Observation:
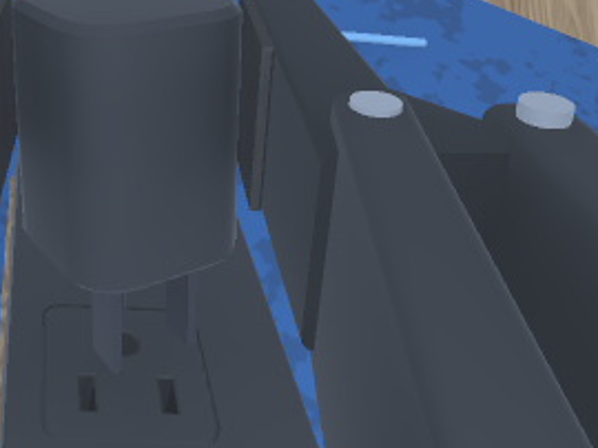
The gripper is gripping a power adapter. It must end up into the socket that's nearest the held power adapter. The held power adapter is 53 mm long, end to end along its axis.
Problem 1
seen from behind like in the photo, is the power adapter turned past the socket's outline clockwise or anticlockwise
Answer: anticlockwise
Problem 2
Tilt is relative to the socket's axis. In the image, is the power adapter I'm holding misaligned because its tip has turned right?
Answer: Yes
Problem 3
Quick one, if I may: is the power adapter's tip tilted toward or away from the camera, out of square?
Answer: Toward
